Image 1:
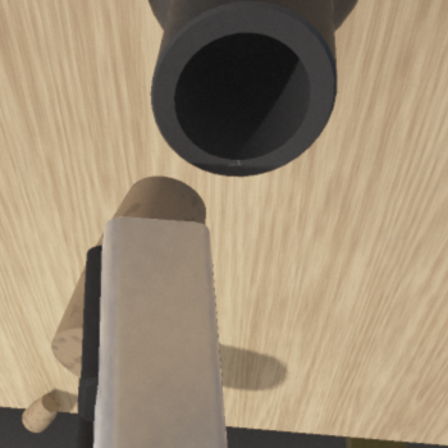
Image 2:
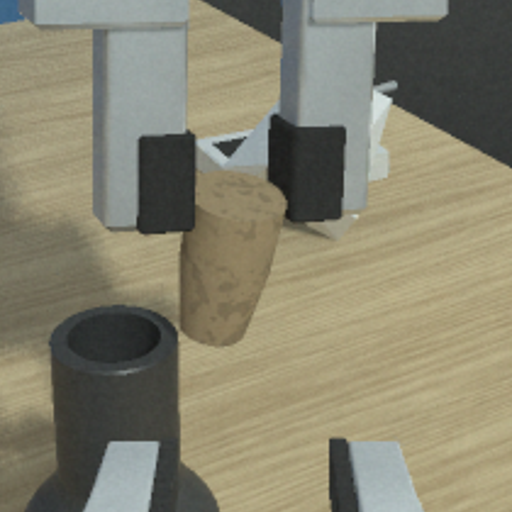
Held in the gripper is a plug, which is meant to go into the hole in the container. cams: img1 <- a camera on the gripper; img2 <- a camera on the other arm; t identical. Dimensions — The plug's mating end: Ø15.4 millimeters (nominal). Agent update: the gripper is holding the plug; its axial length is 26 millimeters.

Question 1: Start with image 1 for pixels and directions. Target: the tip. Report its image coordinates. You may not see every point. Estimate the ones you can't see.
(166, 207)
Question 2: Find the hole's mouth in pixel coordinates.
(240, 102)
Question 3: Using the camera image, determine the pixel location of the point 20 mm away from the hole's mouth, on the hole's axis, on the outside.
(230, 213)
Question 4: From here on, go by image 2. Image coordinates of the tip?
(212, 326)
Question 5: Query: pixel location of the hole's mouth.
(114, 337)
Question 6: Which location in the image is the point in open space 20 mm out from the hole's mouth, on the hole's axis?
(109, 234)
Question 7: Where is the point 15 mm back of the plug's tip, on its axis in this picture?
(226, 253)
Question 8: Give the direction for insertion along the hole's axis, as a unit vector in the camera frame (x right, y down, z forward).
[-0.01, 0.91, 0.42]
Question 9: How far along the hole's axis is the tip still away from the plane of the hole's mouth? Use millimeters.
3 mm
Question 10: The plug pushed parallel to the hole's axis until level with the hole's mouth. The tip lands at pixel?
(212, 339)
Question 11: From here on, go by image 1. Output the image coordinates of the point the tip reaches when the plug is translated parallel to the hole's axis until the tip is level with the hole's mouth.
(168, 195)
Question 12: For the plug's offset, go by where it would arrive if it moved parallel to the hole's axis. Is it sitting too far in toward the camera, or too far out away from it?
Too far out away from it
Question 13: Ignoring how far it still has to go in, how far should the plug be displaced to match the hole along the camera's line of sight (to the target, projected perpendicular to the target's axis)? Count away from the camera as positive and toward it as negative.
-15 mm
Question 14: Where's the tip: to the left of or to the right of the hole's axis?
left
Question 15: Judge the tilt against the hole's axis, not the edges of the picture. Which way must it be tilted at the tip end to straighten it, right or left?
left
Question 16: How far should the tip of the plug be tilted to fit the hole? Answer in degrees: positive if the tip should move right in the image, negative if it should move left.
-7°
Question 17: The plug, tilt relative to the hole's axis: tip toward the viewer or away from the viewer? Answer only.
toward
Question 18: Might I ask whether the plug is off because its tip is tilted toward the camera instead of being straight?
Yes
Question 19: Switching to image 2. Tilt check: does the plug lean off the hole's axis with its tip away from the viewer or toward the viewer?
away
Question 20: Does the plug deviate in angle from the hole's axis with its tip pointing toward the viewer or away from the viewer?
away
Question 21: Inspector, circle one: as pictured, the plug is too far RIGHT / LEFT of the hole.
Right
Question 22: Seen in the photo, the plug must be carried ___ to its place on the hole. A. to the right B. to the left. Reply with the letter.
B
